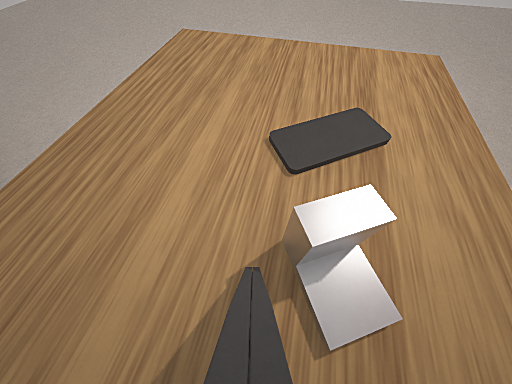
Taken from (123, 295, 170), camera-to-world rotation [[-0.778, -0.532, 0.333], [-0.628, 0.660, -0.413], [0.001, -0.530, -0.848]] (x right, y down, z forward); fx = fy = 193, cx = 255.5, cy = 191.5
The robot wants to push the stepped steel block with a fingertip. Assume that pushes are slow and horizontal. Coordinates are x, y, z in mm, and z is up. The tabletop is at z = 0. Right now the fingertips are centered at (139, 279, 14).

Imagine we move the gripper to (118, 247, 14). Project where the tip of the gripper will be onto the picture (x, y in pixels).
(299, 261)

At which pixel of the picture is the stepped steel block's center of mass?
(332, 248)

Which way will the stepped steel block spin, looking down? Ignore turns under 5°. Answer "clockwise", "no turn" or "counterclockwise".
no turn
